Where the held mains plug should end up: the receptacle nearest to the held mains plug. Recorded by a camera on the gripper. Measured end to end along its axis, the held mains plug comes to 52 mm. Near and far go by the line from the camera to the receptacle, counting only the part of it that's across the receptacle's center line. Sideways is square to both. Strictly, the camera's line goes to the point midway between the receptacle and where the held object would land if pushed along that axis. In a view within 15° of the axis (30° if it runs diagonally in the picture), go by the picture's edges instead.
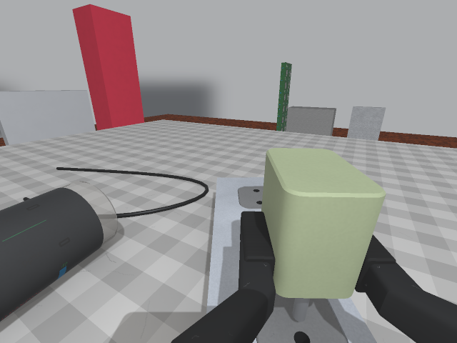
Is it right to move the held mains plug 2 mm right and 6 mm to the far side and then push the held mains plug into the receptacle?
No. That move goes the wrong way. Shift the held mains plug 2 mm right and 6 mm to the near side. Then slide it straight in.
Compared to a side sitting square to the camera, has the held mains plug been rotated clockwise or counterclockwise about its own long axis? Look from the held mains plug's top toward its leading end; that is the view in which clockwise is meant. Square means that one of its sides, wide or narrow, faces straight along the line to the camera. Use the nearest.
counterclockwise
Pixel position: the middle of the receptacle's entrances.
(293, 311)
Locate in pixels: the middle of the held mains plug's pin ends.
(291, 291)
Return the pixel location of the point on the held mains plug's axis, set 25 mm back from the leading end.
(301, 239)
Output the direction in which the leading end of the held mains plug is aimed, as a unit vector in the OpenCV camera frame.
[-0.01, 0.92, 0.40]
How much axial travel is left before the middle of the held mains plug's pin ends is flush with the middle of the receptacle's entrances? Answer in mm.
2 mm
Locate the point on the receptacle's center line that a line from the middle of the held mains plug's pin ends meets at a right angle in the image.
(294, 306)
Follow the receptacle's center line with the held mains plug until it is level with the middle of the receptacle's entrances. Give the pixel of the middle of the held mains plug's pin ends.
(291, 296)
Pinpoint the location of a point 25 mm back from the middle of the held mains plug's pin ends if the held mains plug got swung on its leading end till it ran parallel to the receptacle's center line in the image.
(299, 237)
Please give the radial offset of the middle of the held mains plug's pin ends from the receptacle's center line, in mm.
6
